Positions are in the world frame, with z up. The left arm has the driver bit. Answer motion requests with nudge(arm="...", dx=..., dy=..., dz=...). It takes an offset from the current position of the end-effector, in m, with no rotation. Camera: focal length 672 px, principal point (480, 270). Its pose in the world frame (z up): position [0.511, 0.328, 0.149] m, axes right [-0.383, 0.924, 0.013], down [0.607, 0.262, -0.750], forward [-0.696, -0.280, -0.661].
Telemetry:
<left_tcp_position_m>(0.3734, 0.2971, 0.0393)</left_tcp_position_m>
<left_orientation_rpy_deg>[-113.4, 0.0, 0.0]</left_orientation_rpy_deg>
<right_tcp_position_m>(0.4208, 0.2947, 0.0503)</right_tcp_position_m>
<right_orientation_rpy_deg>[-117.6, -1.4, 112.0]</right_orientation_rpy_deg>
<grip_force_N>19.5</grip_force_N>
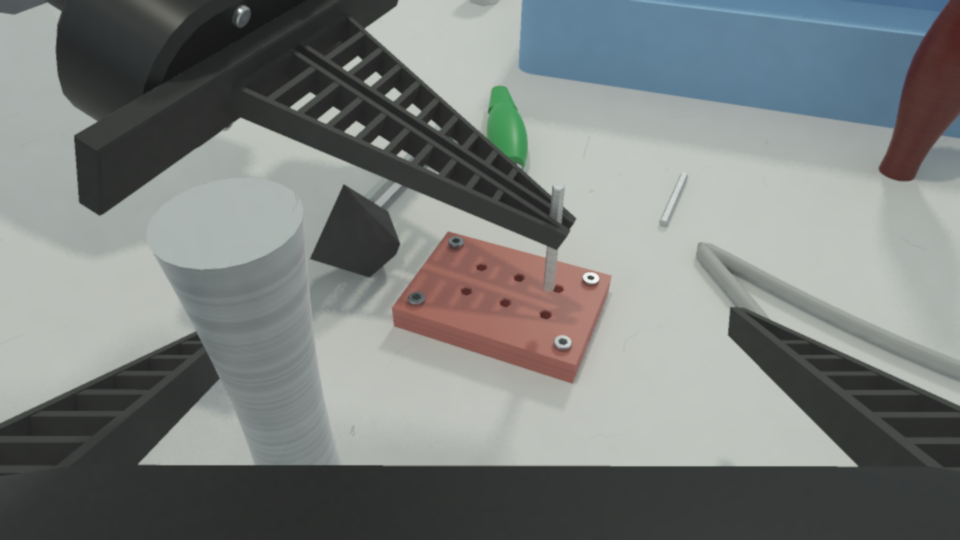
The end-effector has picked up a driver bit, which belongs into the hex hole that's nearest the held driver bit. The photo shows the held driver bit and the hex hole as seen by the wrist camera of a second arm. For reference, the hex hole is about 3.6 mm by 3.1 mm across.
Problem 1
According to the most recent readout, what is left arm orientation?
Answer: [-113.4, 0.0, 0.0]

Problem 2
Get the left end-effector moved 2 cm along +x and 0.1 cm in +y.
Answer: nudge(arm="left", dx=0.0200, dy=0.0010, dz=0.0000)

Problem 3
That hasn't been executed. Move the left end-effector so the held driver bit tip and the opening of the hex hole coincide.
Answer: nudge(arm="left", dx=0.0000, dy=0.0000, dz=-0.0104)
